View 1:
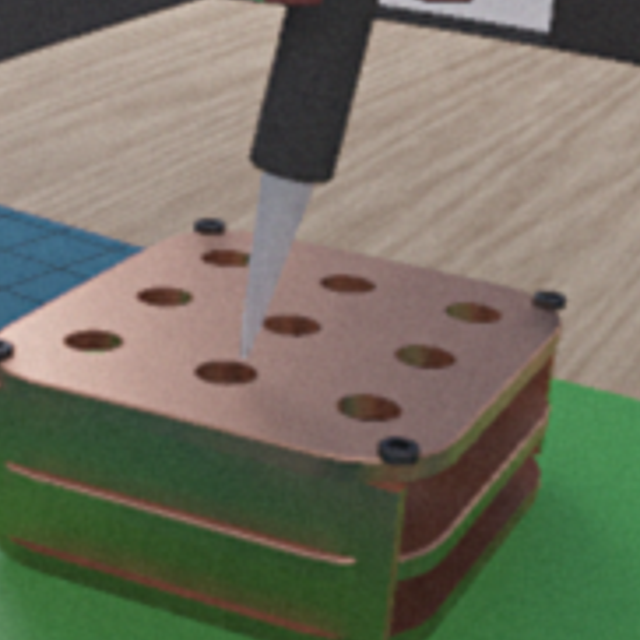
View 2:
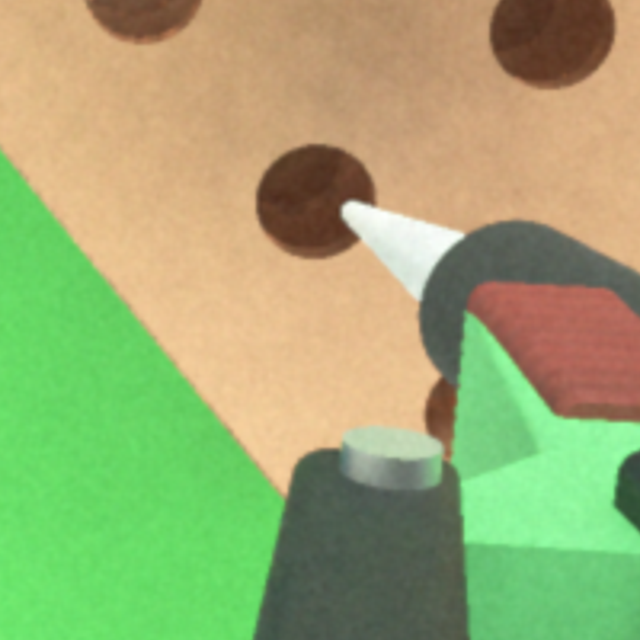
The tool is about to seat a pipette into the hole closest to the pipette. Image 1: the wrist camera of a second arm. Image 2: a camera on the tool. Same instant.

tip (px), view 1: x=243, y=357
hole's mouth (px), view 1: x=226, y=372
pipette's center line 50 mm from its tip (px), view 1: x=316, y=66
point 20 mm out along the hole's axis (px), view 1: x=231, y=259
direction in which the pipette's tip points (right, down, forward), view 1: [-0.22, 0.87, 0.45]
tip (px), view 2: x=351, y=211
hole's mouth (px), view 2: x=315, y=202
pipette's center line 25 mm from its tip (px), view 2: x=464, y=282
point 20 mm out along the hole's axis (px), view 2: x=349, y=255
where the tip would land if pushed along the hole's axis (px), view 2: x=347, y=205
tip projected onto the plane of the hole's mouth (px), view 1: x=242, y=371
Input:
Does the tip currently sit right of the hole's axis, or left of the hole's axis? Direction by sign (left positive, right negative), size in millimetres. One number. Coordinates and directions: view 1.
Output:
-3
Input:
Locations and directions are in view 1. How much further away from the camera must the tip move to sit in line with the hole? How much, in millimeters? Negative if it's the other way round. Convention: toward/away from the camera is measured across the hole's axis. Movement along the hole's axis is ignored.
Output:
-1
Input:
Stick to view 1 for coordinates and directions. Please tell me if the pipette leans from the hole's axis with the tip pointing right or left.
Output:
left
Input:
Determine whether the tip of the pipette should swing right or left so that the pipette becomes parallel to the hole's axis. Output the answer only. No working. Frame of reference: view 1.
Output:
right
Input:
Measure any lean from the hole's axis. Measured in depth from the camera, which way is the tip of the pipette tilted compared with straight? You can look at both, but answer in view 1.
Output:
Toward the camera
